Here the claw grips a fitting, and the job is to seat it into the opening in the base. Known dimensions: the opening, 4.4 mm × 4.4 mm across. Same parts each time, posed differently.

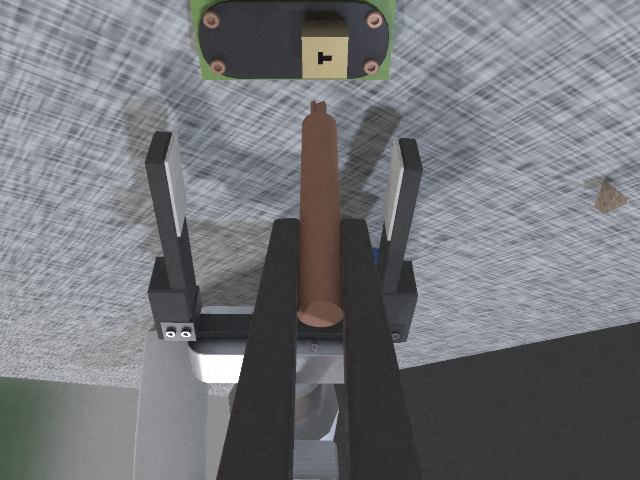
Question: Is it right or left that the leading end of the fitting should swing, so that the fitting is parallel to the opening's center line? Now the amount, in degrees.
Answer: 0°
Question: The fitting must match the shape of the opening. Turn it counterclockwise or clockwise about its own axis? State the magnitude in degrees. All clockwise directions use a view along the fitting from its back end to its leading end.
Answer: clockwise, 21°
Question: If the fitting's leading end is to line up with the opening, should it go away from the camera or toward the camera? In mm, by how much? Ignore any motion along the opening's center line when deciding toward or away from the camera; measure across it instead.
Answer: toward, 0.7 mm
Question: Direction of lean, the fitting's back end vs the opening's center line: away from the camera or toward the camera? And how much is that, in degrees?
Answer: away, 3°
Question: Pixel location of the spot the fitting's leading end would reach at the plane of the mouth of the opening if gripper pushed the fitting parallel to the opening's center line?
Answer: (319, 60)
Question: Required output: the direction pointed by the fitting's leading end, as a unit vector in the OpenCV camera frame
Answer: [0.00, -0.77, 0.64]

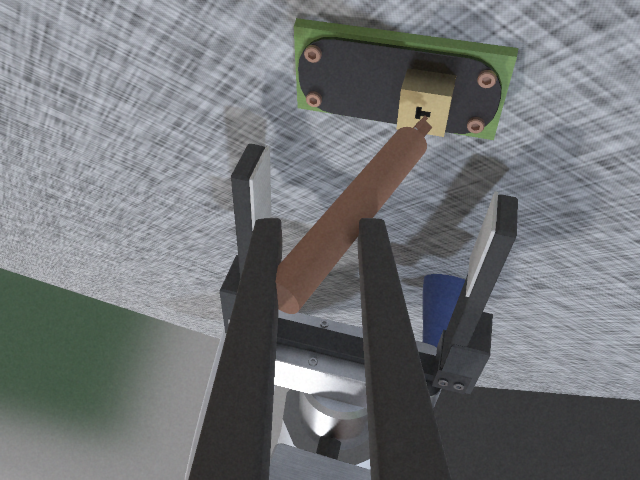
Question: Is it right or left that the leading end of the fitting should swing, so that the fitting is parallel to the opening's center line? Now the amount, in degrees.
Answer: left, 17°
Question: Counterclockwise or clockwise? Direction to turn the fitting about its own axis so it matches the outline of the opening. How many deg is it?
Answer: counterclockwise, 31°
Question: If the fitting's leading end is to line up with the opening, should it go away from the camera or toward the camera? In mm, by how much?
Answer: away, 2.2 mm
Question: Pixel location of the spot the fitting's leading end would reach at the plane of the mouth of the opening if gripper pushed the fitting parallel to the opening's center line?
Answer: (429, 109)
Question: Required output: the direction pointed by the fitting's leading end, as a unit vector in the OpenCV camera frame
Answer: [0.54, -0.63, 0.55]

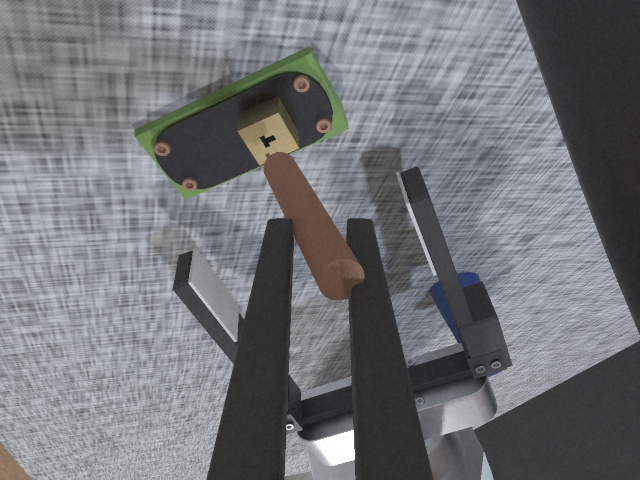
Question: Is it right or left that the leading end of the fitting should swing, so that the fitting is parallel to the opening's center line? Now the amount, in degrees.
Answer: right, 11°
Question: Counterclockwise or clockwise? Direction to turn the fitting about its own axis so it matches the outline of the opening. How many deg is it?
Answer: counterclockwise, 1°
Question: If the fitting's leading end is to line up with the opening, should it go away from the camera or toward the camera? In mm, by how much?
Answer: toward, 0.3 mm
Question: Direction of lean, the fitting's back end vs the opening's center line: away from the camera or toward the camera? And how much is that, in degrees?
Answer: toward, 13°
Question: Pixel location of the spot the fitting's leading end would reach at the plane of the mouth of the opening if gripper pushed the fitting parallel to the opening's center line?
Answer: (273, 140)
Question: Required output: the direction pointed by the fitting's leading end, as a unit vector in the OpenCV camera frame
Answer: [-0.26, -0.47, 0.84]

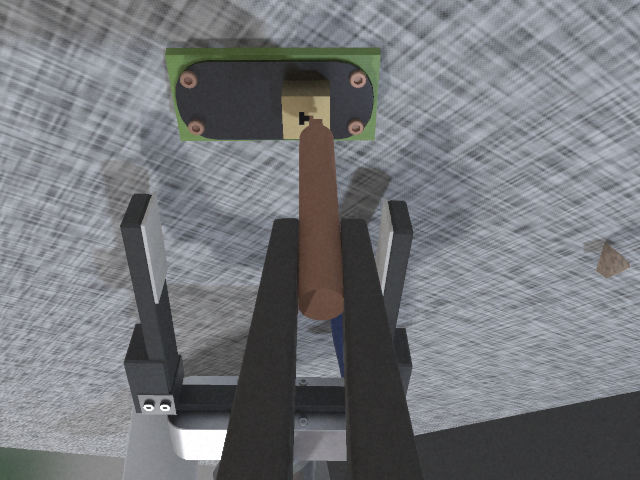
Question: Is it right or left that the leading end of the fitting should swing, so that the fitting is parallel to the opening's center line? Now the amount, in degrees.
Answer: right, 1°
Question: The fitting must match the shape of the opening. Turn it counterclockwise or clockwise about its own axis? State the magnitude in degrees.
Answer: counterclockwise, 4°
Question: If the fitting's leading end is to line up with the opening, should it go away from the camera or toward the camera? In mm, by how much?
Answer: away, 1.6 mm
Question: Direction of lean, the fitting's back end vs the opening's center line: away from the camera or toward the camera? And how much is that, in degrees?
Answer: away, 2°
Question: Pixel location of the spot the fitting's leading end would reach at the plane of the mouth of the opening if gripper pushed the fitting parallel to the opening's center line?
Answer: (315, 114)
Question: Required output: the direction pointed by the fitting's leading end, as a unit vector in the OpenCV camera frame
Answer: [-0.02, -0.68, 0.73]

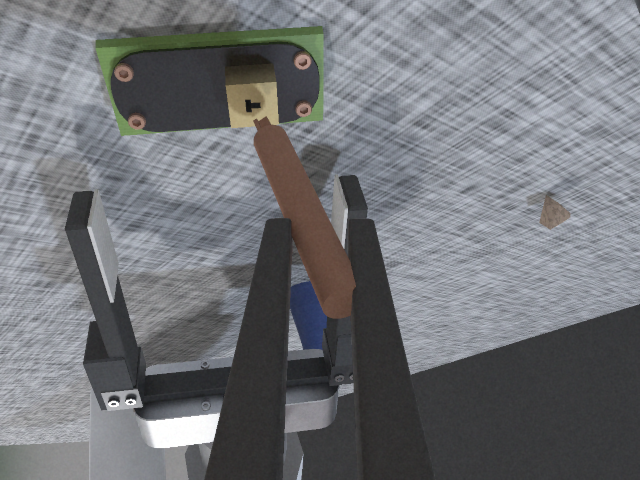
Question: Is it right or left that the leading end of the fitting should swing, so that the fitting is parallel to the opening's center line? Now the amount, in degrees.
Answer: right, 10°
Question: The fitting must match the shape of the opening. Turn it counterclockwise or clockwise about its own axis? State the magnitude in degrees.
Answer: clockwise, 27°
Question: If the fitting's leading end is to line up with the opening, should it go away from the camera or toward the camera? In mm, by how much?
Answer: toward, 2.8 mm
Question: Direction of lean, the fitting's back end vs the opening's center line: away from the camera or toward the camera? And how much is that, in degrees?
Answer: 0°
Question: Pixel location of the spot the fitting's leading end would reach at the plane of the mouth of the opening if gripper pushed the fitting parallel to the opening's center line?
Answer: (260, 113)
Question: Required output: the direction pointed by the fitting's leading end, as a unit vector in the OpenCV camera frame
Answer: [-0.31, -0.67, 0.67]

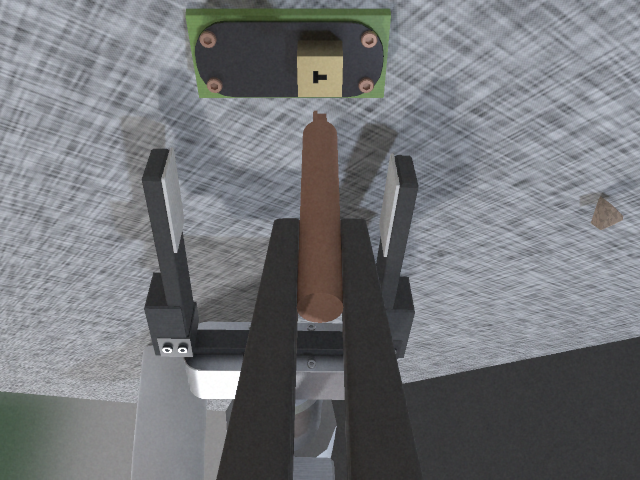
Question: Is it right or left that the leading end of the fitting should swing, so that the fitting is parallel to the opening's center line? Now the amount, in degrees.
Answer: 0°
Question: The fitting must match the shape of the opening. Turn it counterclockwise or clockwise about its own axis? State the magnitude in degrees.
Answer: 0°
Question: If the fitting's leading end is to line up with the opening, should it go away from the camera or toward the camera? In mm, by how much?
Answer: 0.0 mm
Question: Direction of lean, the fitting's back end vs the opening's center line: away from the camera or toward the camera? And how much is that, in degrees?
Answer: 0°
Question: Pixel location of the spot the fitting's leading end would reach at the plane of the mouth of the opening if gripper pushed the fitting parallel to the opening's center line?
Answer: (319, 77)
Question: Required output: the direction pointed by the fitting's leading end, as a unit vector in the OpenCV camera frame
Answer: [0.00, -0.71, 0.70]

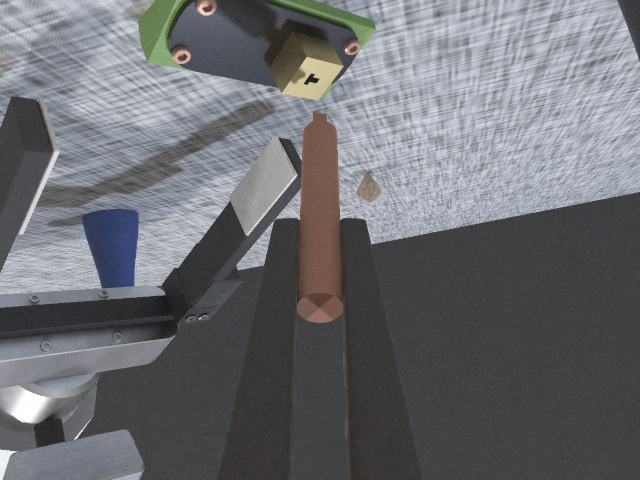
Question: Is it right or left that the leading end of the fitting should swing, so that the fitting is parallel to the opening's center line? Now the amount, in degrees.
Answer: left, 15°
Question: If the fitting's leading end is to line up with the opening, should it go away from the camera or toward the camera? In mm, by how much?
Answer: toward, 2.0 mm
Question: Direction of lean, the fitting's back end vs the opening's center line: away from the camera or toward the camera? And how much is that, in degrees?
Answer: toward, 25°
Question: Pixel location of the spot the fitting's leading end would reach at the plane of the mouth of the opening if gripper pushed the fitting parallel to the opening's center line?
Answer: (305, 88)
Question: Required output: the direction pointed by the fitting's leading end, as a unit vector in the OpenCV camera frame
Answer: [0.00, -0.71, 0.70]

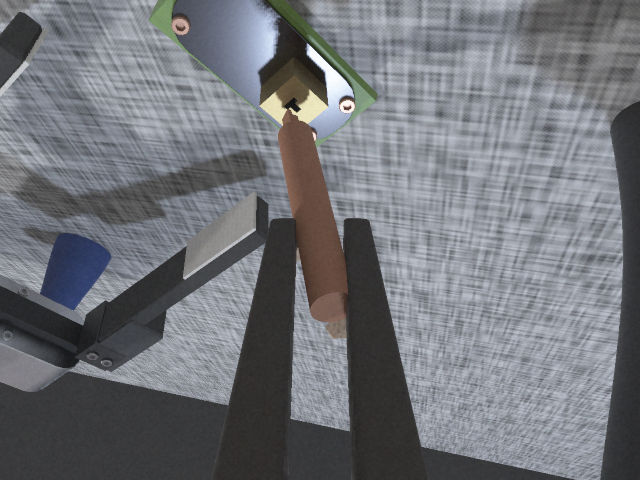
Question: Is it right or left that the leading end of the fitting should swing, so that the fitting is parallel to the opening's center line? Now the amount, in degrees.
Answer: right, 7°
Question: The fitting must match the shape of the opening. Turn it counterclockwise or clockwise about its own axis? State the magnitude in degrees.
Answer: clockwise, 20°
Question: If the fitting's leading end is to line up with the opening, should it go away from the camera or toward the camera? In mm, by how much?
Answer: toward, 1.3 mm
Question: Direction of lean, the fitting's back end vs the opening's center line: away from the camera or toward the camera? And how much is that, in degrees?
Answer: 0°
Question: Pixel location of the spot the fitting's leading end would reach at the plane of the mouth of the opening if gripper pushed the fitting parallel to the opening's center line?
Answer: (290, 110)
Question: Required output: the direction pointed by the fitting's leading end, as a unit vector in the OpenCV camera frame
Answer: [-0.16, -0.71, 0.69]
